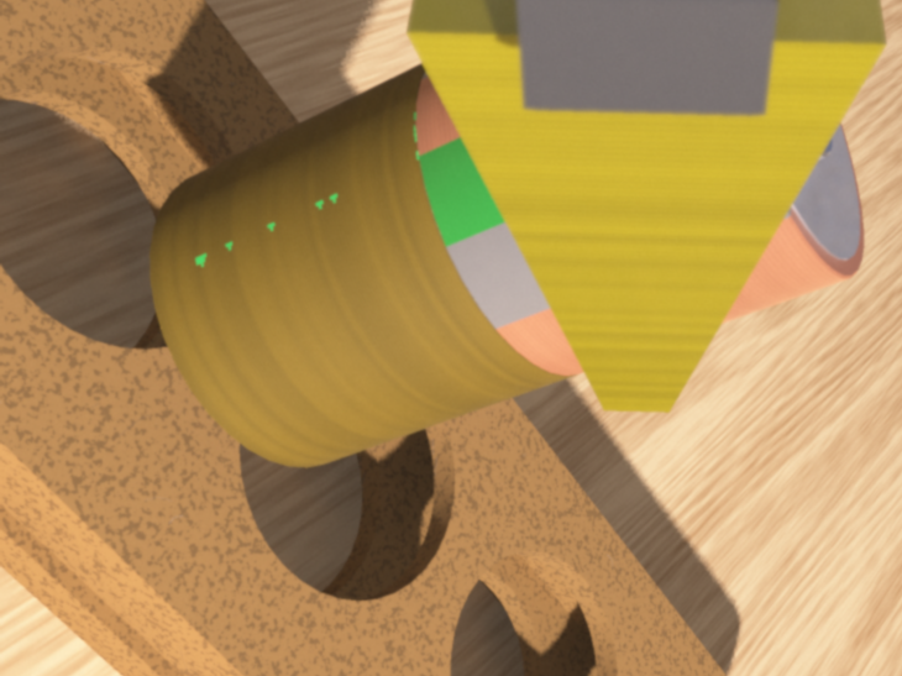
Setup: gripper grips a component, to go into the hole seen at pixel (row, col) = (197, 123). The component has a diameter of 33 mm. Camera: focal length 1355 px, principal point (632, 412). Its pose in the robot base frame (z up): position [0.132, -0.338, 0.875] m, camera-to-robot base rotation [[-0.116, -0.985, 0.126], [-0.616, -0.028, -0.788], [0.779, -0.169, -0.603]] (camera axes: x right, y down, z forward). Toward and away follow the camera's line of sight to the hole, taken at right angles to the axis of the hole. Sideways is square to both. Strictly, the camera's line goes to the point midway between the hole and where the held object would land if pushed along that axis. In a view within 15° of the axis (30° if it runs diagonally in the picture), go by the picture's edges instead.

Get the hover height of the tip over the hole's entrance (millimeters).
13.1
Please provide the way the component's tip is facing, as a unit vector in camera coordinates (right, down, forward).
[-0.86, 0.29, 0.41]
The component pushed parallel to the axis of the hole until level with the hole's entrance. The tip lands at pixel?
(196, 343)
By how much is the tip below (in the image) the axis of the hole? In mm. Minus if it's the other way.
17.5
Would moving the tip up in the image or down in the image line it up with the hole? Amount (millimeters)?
17.5 mm up
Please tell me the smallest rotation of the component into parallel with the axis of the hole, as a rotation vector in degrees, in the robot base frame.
[-12, -8, 0]
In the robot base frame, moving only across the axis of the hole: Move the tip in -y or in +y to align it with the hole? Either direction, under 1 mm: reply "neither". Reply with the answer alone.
+y
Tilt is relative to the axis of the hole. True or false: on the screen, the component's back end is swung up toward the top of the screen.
True
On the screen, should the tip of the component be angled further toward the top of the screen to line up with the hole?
Yes
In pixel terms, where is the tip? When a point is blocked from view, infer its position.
(268, 318)
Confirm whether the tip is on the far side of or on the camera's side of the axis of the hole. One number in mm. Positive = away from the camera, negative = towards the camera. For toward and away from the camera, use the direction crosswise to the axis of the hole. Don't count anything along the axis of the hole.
0.3
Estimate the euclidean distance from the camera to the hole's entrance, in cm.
15.9 cm
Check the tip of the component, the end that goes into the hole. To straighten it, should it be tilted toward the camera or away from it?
Away from it
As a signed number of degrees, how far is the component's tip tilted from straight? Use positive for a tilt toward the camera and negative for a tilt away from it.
+14°
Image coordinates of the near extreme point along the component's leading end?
(173, 366)
